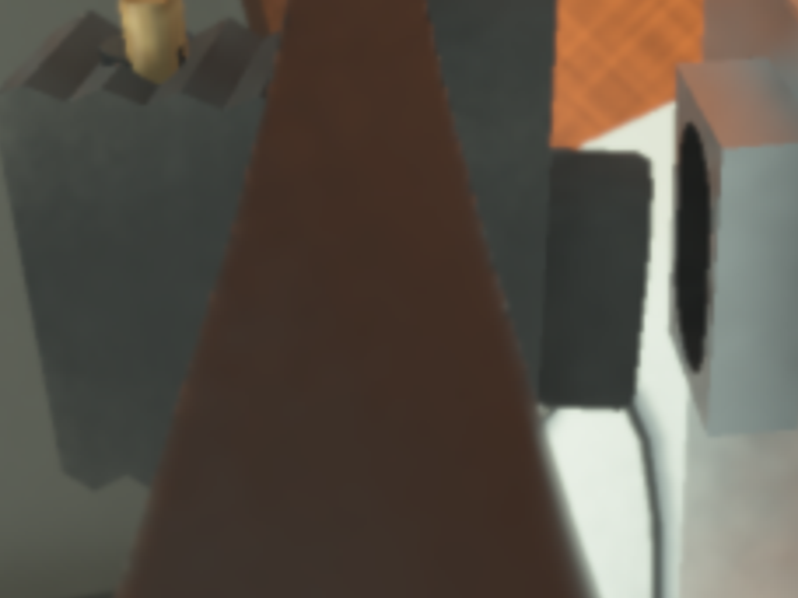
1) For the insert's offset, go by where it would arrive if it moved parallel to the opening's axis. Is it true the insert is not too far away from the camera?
Yes
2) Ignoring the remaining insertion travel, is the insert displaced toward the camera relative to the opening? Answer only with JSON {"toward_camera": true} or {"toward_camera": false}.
{"toward_camera": true}
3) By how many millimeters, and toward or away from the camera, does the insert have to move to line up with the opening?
5.1 mm away from the camera.
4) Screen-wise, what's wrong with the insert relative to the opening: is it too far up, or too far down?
It's too far down on the screen.
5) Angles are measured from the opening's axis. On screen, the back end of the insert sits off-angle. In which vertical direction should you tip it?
Down
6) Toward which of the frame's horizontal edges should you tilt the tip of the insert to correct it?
Toward the top edge
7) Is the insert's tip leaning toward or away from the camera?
It's leaning toward the camera.
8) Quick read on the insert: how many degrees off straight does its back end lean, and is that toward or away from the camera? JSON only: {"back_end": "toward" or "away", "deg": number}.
{"back_end": "away", "deg": 5}
